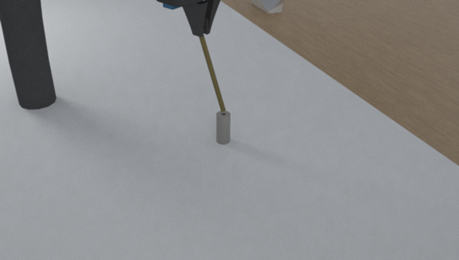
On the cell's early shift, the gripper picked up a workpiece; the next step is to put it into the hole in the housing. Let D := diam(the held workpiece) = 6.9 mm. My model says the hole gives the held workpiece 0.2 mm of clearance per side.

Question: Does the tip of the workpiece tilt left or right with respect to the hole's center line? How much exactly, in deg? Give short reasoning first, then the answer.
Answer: Tip at (223, 110)
50 mm back along its center line: (213, 77)
If it were straight, that would be at (223, 78)
The difference has a component of 10.2 px left
At about 0.75 px/mm, that's 10.2 / 0.75 = 13.6 mm
Its top leans asin(13.6 / 50) = 16° that way, so its tip points right
So: right, 16°
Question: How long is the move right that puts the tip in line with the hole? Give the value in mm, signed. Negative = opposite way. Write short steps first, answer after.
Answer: Tip at (223, 110), hole at (223, 114)
Gap along the axis ≈ 6.9 mm
Pushed straight in, it lands at (223, 115)
Its miss has a component of 0.1 px right
Scale that way ≈ 0.72 px/mm
Offset = 0.1 / 0.72 = 0.1 mm
So: -0.1
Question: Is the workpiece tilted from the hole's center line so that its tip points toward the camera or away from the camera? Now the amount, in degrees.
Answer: toward, 9°
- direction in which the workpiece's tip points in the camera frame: [0.26, 0.89, 0.39]
